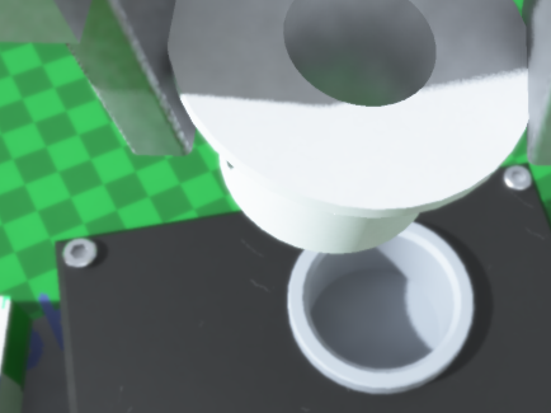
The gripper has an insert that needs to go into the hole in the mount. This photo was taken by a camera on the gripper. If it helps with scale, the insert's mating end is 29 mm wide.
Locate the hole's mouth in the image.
[382, 296]

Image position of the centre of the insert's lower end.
[329, 154]

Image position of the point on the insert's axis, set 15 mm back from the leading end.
[348, 88]

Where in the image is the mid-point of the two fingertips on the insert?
[365, 83]

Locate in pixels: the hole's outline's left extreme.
[309, 285]

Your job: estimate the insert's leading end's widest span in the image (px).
217

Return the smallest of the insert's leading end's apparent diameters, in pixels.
185

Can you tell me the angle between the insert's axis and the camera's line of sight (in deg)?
31

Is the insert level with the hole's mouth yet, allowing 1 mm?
No

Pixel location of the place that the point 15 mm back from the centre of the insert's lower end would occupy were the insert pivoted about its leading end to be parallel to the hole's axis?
[333, 80]

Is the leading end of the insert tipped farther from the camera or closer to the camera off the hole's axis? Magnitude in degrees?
2° farther

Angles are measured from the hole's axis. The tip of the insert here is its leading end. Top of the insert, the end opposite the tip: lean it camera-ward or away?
Away

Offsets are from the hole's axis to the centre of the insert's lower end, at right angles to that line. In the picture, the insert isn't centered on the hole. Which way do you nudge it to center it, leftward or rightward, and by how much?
Rightward, 12.0 mm

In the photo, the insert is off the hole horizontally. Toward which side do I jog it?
The right side

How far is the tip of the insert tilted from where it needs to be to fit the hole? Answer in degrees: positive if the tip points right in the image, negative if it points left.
-7°

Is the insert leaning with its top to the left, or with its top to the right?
Top to the right

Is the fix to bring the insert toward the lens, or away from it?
Away from the lens, 3.3 mm.

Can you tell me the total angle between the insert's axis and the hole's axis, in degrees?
7
